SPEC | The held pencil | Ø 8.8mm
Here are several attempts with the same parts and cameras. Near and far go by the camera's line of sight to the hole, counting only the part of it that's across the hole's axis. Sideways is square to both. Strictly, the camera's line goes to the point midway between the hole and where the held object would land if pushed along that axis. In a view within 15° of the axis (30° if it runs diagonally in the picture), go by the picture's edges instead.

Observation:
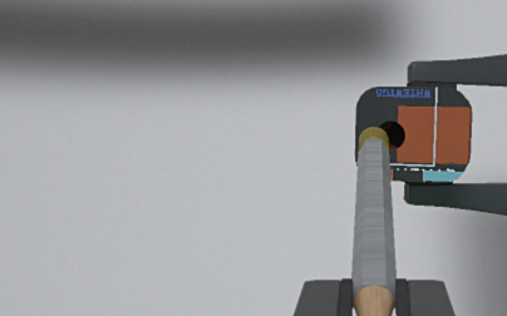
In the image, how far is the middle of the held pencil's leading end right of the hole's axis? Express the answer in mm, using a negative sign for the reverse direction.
-3

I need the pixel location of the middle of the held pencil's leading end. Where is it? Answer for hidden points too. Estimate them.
(373, 139)

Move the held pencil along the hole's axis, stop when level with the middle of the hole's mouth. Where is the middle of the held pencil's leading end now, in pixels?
(380, 139)

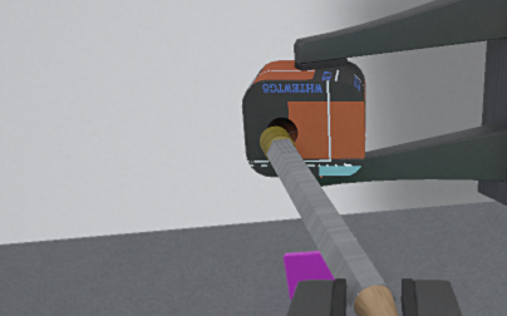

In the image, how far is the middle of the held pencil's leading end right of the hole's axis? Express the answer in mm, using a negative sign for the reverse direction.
-1

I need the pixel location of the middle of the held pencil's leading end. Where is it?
(273, 139)

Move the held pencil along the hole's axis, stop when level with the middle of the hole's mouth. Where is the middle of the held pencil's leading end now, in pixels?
(275, 135)
